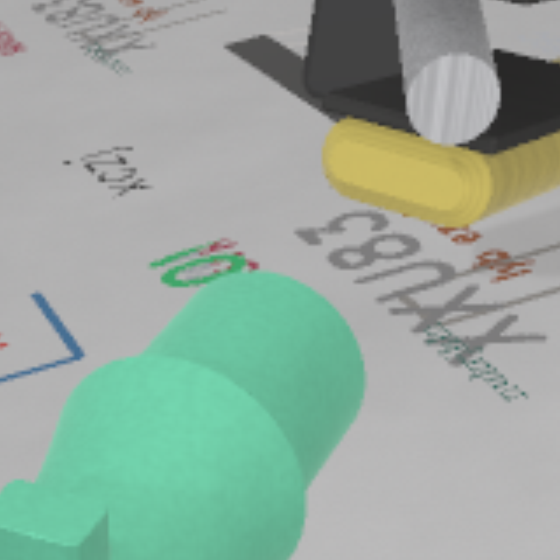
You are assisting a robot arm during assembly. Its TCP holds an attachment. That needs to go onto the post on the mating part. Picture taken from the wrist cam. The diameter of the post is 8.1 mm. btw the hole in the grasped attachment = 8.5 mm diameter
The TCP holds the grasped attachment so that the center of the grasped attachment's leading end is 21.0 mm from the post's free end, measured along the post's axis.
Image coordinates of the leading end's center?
[269, 365]
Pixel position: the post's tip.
[453, 100]
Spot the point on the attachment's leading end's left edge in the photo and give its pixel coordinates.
[177, 358]
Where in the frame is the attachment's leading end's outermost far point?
[277, 453]
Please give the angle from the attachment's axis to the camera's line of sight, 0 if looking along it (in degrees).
36°
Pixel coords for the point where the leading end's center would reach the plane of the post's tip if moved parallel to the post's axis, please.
[271, 250]
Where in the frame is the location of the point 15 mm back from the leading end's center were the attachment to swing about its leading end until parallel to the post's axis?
[267, 463]
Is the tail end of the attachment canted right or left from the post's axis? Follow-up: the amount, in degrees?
left, 21°
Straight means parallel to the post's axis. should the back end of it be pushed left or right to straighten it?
right
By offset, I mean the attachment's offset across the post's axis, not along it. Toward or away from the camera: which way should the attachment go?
Toward the camera
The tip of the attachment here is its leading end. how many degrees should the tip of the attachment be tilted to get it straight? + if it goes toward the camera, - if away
+4°
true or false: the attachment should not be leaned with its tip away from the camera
true
